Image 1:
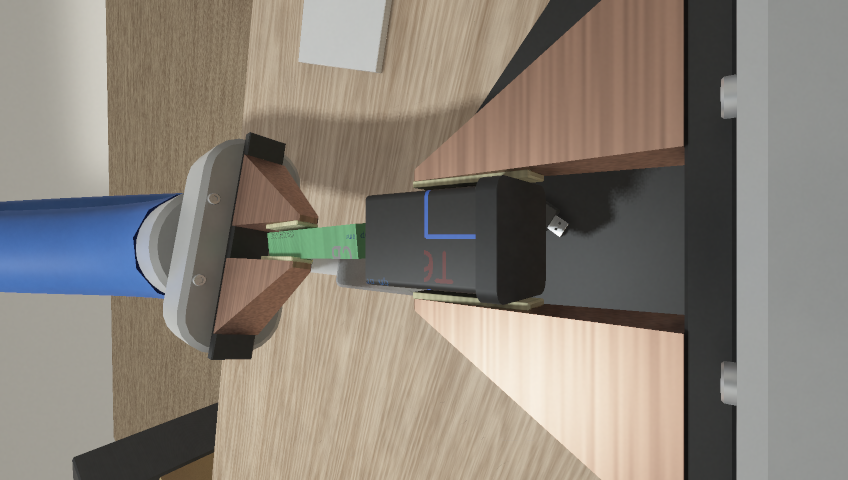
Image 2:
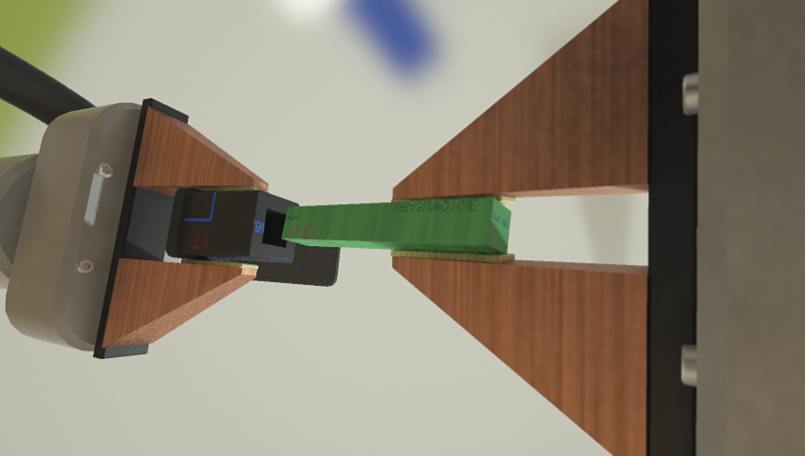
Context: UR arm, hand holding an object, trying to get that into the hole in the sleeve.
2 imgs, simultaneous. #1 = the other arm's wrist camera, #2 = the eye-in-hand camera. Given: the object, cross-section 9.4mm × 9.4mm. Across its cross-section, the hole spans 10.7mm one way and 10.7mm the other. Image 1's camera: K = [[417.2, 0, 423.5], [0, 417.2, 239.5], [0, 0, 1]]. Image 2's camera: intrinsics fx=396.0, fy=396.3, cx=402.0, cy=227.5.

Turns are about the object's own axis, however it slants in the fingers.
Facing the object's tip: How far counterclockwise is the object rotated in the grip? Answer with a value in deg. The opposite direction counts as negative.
14.4
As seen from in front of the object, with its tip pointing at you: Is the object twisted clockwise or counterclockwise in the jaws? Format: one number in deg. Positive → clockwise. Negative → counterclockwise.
-14.4
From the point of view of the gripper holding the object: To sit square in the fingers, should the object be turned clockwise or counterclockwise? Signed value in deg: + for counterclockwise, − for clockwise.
14.4
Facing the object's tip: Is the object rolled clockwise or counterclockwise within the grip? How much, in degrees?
counterclockwise, 14.4°
